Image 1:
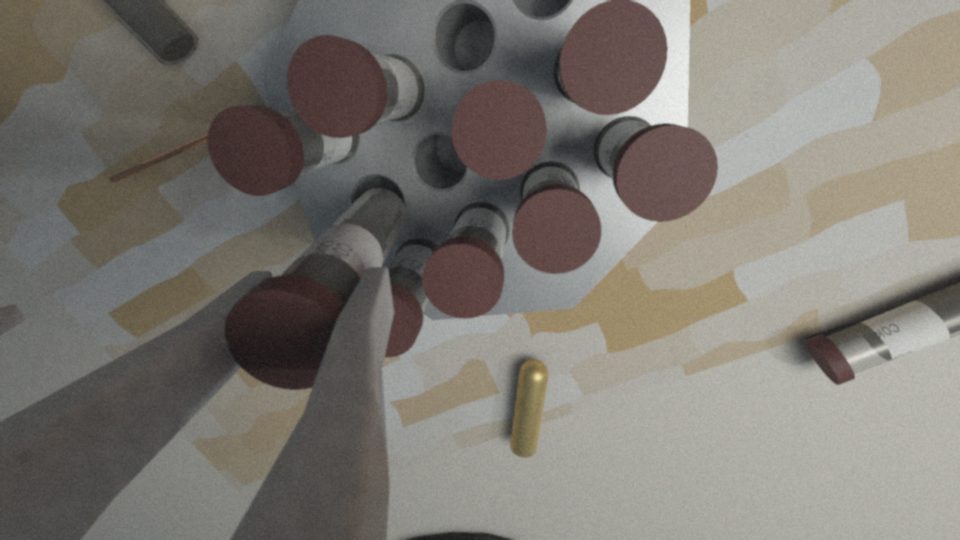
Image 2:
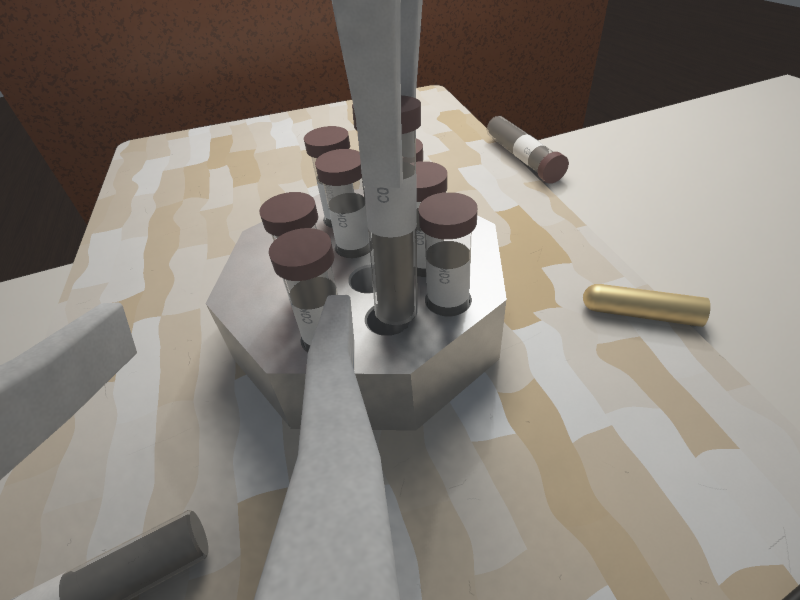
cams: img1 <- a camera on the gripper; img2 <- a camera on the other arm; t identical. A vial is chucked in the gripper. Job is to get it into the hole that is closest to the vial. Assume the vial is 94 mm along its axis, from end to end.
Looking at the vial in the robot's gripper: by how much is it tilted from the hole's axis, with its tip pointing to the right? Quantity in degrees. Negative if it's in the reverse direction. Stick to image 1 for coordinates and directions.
-7

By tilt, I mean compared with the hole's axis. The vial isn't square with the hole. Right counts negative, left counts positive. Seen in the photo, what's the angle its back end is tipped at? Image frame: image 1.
-7°

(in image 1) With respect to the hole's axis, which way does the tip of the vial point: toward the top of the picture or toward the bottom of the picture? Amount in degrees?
1 degree up

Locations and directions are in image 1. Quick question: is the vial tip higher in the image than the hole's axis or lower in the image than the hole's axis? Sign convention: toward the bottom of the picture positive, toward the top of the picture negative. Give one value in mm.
3.6
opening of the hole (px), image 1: (378, 202)
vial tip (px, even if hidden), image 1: (381, 212)
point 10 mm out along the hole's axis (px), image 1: (369, 208)
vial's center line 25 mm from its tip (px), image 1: (366, 232)
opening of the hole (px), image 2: (388, 317)
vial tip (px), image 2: (396, 312)
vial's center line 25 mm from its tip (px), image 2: (394, 268)
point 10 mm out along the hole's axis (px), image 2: (386, 302)
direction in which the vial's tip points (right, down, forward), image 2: [0.03, 0.79, 0.61]
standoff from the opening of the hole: 2.1 mm
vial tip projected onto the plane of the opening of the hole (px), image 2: (396, 315)
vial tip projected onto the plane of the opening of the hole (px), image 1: (383, 210)

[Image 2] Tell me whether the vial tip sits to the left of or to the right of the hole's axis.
right

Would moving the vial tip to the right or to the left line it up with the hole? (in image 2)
left
